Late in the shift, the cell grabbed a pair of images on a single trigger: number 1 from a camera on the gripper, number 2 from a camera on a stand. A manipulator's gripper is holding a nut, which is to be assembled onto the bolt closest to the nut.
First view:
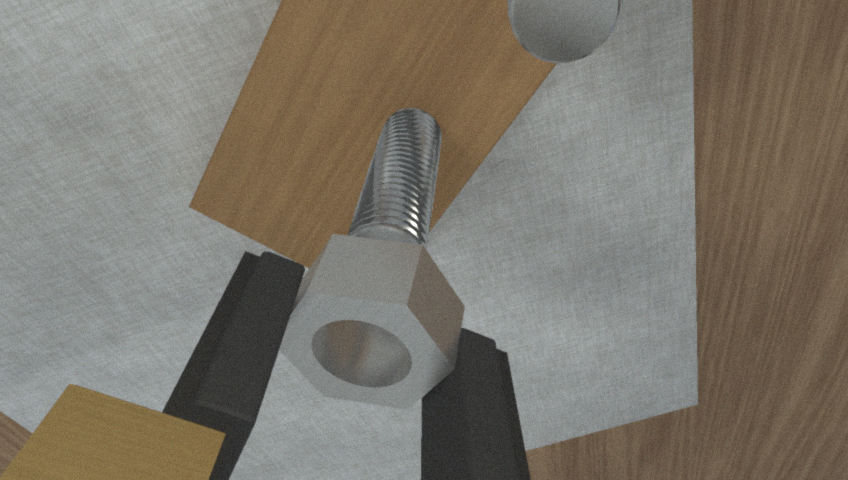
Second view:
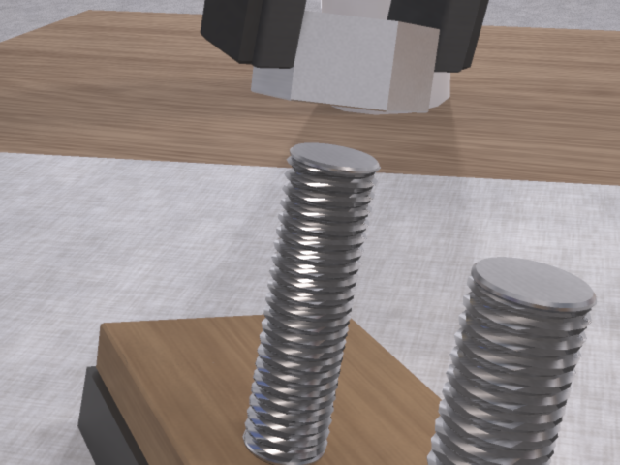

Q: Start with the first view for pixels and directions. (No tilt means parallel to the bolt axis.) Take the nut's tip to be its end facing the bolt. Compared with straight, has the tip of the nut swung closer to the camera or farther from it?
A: closer
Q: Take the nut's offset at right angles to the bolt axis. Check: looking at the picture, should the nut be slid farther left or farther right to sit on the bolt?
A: Farther left
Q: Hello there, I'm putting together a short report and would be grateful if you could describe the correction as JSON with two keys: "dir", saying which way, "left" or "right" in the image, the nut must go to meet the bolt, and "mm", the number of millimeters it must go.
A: {"dir": "left", "mm": 1.1}
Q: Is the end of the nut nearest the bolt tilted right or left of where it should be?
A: right
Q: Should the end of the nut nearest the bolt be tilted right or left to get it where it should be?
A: left
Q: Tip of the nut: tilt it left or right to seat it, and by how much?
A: Left by 4°
